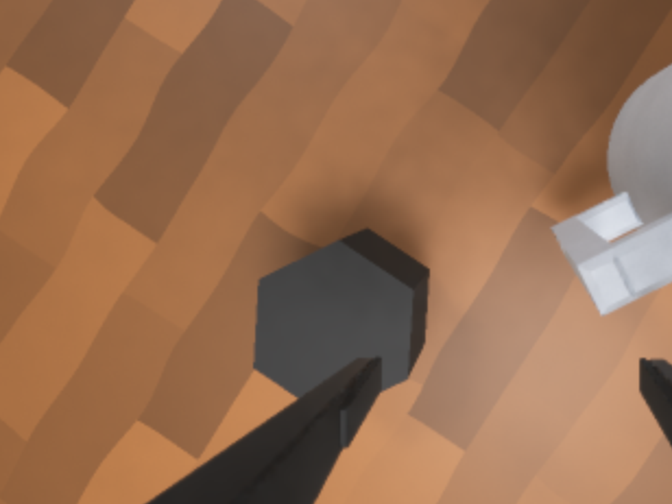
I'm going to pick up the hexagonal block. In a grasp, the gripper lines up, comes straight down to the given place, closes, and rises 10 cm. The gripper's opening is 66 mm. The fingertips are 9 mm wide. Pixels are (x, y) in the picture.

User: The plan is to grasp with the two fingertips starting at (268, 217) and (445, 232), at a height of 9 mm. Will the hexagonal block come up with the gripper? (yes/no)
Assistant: no
